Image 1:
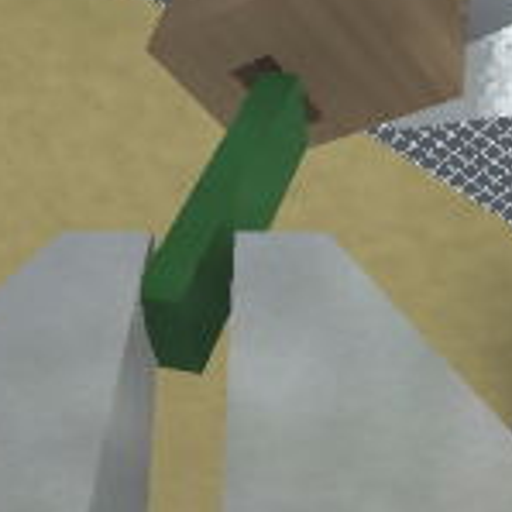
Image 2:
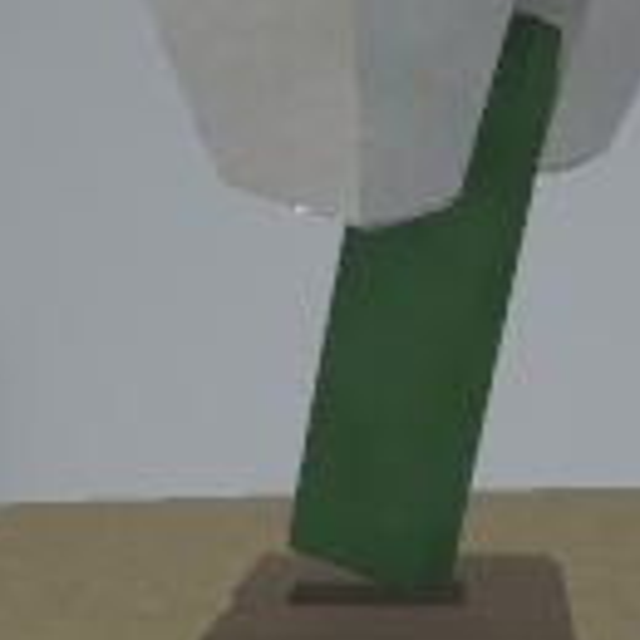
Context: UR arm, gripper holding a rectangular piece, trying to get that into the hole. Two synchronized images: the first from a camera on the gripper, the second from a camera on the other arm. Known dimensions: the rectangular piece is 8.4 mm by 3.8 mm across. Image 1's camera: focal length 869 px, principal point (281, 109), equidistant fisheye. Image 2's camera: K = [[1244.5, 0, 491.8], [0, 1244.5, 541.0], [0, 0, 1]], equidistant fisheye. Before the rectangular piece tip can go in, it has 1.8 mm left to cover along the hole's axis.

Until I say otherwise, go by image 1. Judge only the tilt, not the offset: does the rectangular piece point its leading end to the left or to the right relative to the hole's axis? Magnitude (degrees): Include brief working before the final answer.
Leading end at (286, 107)
20 mm back along its center line: (214, 246)
If it were straight, that would be at (242, 277)
The difference has a component of 34.8 px to the left
At about 12.08 px/mm, that's 34.8 / 12.08 = 2.9 mm
Its tail end leans asin(2.9 / 20) = 8° that way, so its leading end points to the right
=> right, 8°
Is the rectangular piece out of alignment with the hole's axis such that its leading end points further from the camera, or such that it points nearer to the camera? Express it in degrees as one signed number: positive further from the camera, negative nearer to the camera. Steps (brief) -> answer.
Leading end at (286, 107)
20 mm back along its center line: (214, 246)
If it were straight, that would be at (242, 277)
The difference has a component of 18.2 px nearer to the camera
At about 6.28 px/mm, that's 18.2 / 6.28 = 2.9 mm
Its tail end leans asin(2.9 / 20) = 8° that way, so its leading end points further from the camera
=> 8
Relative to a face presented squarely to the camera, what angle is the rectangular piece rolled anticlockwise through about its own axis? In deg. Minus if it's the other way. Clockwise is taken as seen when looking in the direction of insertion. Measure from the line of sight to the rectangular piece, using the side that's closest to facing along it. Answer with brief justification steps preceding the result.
Across its leading end, its midline runs from (268, 106) to (304, 108)
Square to the camera, that would run from (269, 98) to (303, 116)
So it's rolled about 29° anticlockwise
=> 29
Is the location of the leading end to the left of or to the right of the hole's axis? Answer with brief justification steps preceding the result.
Leading end at (286, 107), hole at (277, 95)
Gap along the axis ≈ 1.8 mm
Pushed straight in, it lands at (289, 94)
Its miss has a component of 11.0 px to the right
Scale that way ≈ 9.99 px/mm
Offset = 11.0 / 9.99 = 1.1 mm
=> right
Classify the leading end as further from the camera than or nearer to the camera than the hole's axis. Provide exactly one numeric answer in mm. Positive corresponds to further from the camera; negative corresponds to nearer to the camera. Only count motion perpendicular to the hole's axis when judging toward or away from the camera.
-0.6
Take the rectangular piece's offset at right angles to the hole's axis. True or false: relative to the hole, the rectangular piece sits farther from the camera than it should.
False
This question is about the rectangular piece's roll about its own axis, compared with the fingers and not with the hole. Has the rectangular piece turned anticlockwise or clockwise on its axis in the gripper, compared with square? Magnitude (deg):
anticlockwise, 8°
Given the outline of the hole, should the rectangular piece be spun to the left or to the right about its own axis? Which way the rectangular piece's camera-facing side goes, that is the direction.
left
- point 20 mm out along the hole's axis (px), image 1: (233, 260)
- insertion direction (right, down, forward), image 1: [0.19, -0.72, 0.67]
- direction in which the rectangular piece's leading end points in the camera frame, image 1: [0.30, -0.57, 0.76]
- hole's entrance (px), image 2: (377, 592)
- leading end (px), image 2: (367, 566)
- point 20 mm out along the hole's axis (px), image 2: (370, 227)
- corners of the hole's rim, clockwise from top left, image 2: (299, 580), (462, 580), (460, 605), (286, 604)
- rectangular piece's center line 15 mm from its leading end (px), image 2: (420, 293)
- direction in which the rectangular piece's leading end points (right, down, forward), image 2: [-0.20, 0.95, 0.25]
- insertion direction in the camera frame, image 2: [0.00, 0.97, 0.25]
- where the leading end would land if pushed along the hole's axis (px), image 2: (368, 598)
